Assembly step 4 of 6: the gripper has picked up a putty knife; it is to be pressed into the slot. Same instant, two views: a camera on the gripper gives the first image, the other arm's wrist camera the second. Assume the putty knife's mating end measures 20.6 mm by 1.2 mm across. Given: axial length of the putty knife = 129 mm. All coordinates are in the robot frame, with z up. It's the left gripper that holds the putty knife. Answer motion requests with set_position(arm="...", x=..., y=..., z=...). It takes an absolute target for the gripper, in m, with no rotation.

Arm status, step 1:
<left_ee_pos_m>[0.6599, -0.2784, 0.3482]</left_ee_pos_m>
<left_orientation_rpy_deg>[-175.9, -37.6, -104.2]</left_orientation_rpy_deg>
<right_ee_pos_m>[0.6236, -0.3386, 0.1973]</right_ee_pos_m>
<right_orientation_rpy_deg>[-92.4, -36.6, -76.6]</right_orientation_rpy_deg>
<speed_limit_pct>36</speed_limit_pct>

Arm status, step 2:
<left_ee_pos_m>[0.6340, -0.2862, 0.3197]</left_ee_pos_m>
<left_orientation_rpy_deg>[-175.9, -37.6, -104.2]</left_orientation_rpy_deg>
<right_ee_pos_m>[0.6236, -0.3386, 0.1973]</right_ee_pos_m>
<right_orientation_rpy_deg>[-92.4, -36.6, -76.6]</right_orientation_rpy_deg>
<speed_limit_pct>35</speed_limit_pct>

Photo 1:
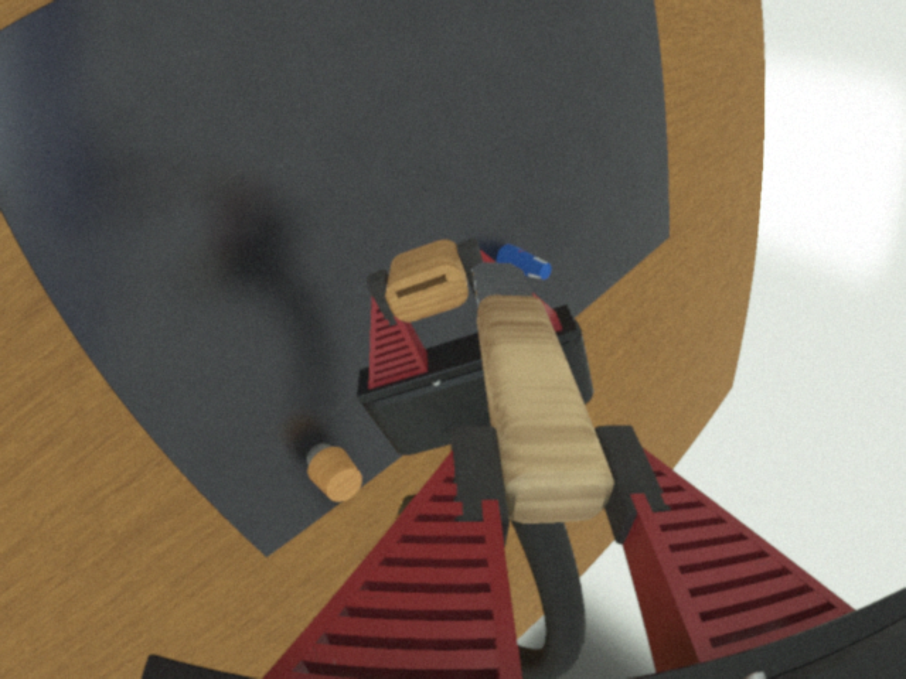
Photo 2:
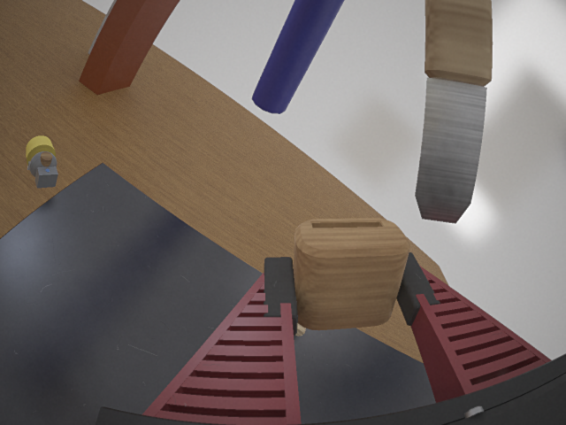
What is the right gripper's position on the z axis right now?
0.1973 m
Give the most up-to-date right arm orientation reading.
[-92.4, -36.6, -76.6]
